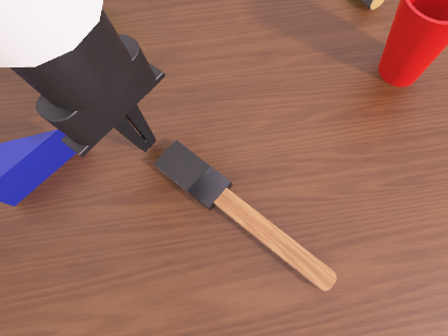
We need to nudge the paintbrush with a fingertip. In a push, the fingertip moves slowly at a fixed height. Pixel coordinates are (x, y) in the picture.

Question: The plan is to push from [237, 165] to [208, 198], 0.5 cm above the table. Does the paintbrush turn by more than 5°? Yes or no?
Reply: Yes
